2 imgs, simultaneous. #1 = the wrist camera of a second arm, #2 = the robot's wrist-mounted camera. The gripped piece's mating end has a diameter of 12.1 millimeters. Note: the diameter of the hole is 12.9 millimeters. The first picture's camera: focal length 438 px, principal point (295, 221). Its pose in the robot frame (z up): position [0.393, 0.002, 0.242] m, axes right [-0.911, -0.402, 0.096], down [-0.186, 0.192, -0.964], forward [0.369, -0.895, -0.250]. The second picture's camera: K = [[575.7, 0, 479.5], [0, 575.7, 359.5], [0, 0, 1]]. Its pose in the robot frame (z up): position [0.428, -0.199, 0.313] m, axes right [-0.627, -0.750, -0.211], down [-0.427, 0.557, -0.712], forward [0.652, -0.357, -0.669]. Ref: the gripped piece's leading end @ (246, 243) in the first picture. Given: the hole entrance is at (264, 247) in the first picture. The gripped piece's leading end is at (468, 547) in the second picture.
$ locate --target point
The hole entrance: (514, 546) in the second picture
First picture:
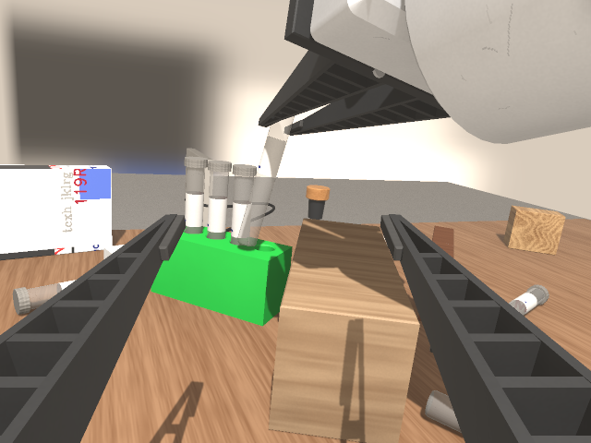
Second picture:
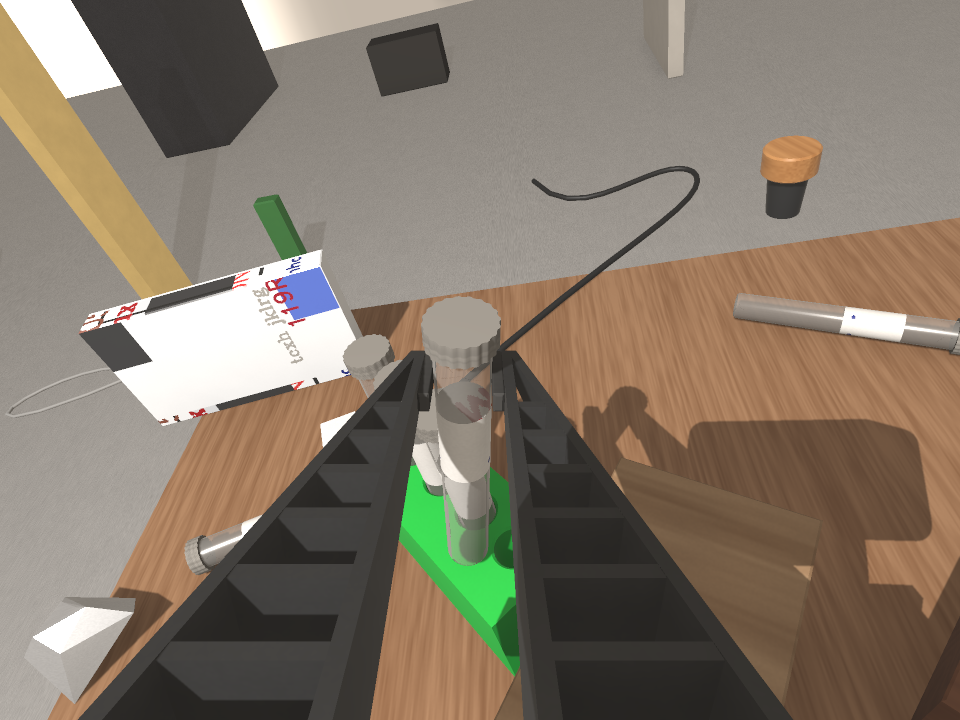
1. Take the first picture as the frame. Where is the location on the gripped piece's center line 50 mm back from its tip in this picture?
(269, 166)
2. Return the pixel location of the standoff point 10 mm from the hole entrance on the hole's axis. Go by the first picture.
(266, 232)
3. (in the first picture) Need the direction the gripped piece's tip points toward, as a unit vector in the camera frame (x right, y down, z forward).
[-0.30, 0.94, 0.18]
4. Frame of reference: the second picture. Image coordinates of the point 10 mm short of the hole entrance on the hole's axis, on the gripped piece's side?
(508, 529)
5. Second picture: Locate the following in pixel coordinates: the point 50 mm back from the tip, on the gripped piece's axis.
(464, 448)
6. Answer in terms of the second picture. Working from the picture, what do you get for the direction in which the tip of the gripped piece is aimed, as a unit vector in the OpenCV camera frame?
[0.00, 0.71, 0.71]
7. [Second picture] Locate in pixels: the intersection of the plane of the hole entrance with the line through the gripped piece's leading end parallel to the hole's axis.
(471, 554)
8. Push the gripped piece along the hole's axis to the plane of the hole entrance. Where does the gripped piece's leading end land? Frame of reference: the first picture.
(245, 249)
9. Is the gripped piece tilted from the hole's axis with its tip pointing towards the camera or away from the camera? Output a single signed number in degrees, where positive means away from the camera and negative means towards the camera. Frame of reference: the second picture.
6
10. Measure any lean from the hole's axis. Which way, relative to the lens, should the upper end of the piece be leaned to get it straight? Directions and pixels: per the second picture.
Away from the lens
